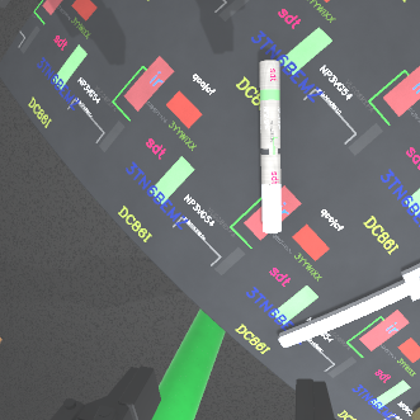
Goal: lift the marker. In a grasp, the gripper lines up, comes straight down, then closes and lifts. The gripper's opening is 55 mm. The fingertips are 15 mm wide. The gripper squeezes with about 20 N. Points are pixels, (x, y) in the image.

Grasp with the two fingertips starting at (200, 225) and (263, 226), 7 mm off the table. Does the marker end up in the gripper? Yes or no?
No
